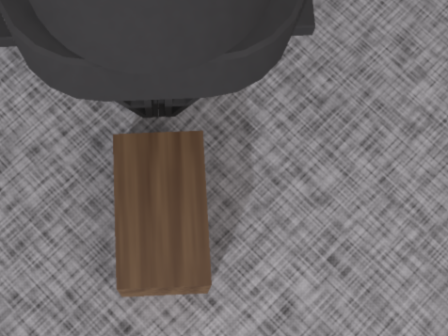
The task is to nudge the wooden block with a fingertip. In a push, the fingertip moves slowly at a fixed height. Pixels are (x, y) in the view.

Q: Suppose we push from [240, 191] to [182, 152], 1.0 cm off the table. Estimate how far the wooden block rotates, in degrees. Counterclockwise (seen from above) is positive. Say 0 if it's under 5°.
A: 31
